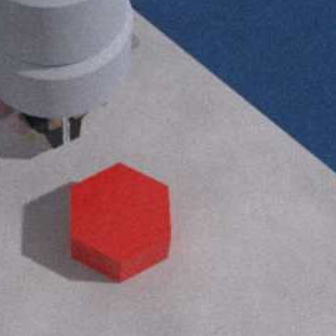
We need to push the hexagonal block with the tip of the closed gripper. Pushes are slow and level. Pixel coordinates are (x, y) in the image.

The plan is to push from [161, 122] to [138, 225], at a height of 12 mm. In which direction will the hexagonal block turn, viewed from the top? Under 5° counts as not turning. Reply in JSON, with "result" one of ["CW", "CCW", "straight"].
{"result": "CW"}
